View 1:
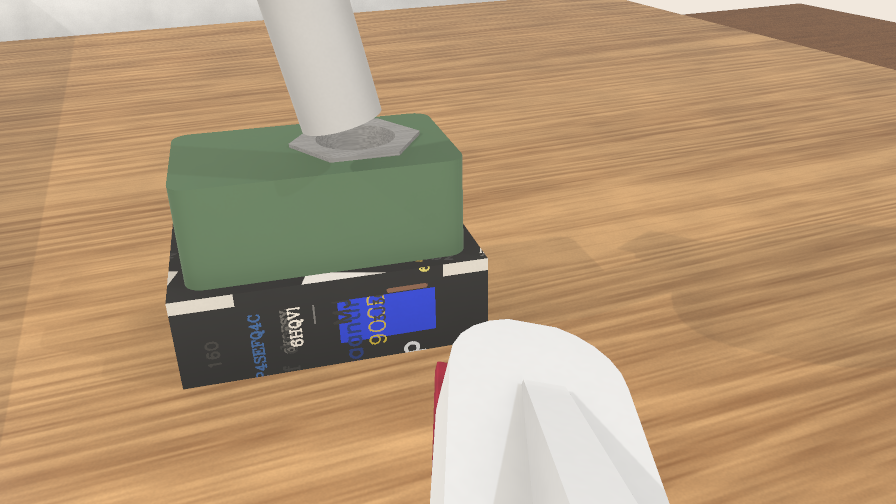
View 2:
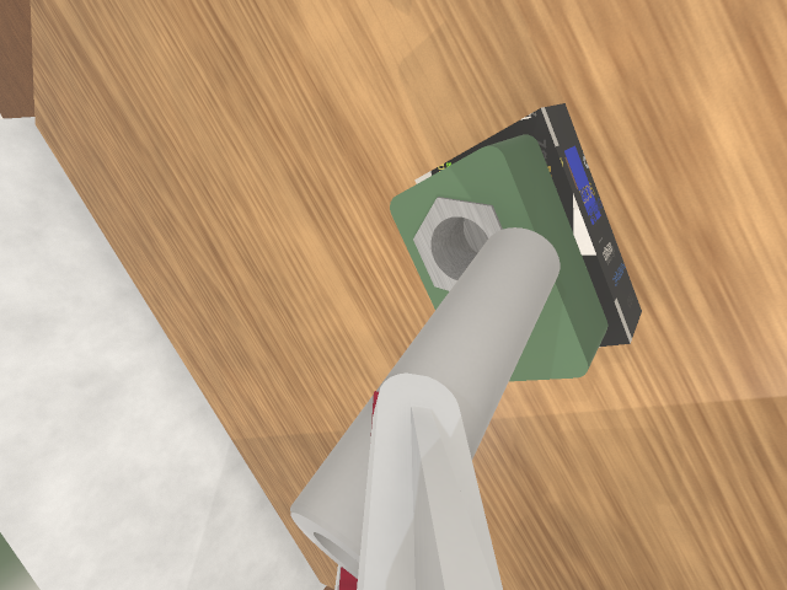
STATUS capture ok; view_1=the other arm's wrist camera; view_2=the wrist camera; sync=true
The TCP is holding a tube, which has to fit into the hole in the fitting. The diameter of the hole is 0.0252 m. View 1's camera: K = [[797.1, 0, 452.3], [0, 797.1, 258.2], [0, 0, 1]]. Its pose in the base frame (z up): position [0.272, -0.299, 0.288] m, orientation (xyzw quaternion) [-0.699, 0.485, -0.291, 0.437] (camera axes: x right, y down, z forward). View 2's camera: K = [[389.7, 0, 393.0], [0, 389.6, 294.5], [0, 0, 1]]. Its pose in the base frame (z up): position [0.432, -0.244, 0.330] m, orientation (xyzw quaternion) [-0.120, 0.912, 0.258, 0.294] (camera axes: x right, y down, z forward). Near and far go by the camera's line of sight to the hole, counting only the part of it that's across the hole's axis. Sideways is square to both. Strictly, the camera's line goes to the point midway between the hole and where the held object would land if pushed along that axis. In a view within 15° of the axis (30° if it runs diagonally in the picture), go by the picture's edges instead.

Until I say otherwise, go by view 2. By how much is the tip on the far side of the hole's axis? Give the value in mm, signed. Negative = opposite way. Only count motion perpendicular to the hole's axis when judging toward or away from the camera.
-23.6

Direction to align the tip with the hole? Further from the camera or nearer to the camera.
Further

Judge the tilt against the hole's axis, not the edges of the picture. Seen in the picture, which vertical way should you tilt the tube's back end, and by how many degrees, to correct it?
Up, 11.1°

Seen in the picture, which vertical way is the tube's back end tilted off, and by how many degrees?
Down, 11.1°
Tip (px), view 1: (341, 119)
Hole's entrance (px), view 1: (355, 137)
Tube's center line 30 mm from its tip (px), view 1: (307, 11)
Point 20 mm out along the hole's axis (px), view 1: (350, 74)
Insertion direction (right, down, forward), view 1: [0.02, 0.89, 0.45]
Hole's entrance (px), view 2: (460, 250)
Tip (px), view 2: (519, 261)
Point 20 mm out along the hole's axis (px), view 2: (431, 269)
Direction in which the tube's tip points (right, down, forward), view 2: [0.52, -0.59, 0.62]
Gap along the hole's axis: 14.0 mm
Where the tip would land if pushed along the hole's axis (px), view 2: (535, 246)
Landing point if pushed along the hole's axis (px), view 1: (345, 167)
